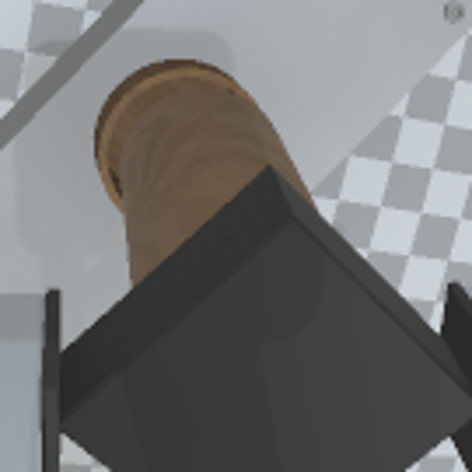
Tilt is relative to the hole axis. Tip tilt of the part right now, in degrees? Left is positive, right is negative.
-5°
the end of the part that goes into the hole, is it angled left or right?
right
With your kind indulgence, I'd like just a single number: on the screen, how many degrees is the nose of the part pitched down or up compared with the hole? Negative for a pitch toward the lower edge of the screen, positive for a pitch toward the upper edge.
+4°
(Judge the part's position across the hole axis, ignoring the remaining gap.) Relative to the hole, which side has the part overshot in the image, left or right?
Right
